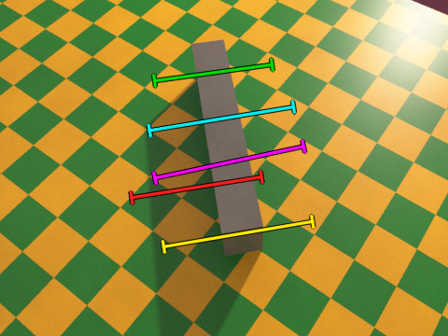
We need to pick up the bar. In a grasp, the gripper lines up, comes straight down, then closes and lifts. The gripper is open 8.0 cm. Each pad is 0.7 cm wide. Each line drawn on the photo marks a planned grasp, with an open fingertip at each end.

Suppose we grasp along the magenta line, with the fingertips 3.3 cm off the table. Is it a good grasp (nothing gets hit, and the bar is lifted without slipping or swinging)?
No.
